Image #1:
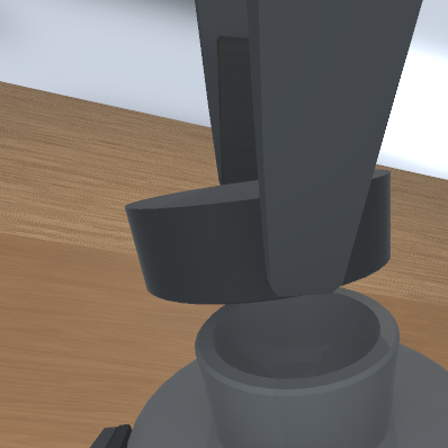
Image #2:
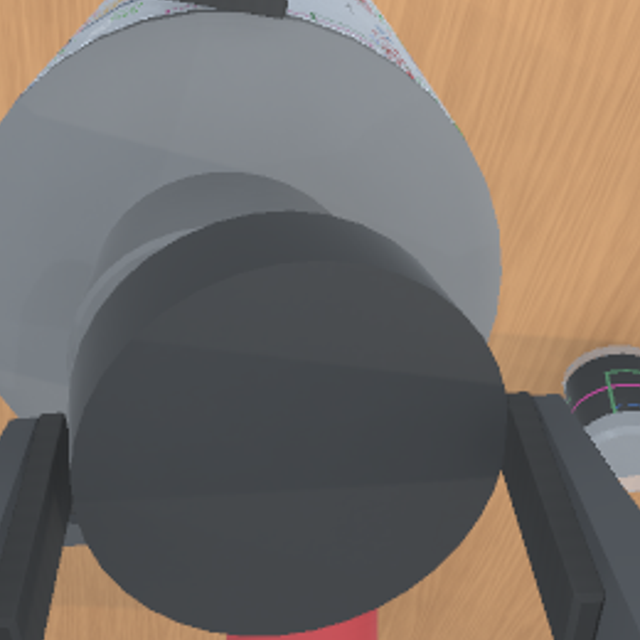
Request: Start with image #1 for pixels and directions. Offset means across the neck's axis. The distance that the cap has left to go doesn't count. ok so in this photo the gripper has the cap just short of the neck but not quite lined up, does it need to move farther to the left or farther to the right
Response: farther to the right
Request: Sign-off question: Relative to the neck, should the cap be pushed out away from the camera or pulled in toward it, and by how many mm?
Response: In toward the camera, 5 mm
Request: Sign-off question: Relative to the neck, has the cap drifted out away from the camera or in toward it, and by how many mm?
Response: Out away from the camera, 5 mm
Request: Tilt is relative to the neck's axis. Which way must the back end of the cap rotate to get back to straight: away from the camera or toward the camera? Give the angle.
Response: Toward the camera, 11°
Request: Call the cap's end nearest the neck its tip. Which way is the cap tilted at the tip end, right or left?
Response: Right
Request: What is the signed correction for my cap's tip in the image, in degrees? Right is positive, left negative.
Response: -2°
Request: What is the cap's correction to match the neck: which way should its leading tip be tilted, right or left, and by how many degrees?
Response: Left, 2 degrees
